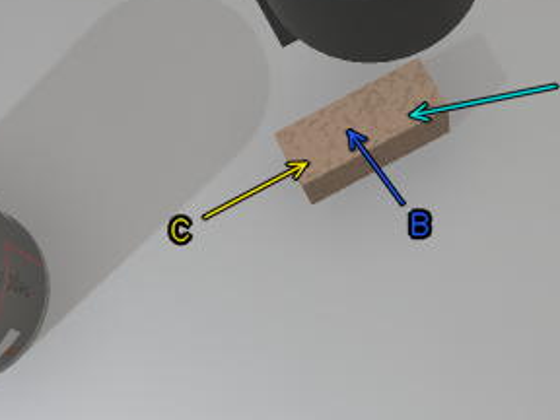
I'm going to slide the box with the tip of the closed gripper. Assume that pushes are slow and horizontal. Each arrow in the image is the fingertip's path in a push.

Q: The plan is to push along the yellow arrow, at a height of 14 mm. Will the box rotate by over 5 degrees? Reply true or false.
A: false
